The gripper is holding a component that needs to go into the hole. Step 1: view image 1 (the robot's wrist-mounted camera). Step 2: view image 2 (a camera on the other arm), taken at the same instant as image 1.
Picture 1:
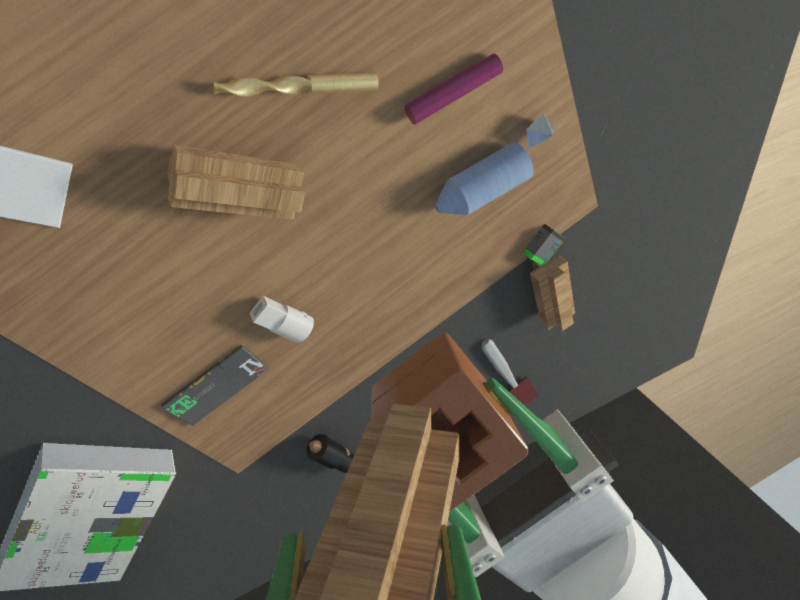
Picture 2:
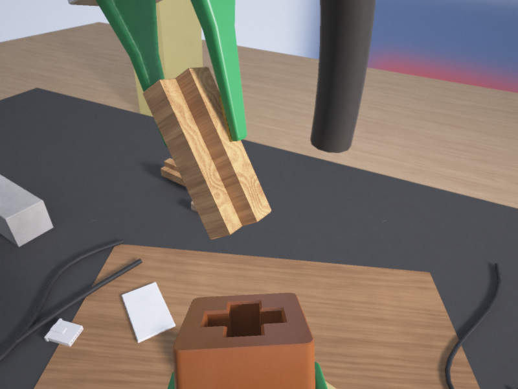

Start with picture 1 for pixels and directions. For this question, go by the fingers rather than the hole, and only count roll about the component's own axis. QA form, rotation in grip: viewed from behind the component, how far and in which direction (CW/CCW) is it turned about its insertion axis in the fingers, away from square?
2° CCW

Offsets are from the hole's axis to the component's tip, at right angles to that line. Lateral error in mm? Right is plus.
-11.8 mm

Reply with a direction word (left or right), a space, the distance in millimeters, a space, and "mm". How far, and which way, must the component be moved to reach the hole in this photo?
right 11.8 mm

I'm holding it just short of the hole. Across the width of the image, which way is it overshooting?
To the left.

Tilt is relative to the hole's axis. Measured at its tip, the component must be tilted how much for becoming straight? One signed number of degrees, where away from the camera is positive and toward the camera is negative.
+12°

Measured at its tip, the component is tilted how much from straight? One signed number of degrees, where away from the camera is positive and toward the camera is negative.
-12°

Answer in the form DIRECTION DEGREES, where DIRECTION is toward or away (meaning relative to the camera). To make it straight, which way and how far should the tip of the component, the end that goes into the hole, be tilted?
away 12

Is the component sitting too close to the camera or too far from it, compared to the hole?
Too close

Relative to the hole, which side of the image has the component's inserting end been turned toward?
Right

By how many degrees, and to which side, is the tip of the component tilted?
18° to the right
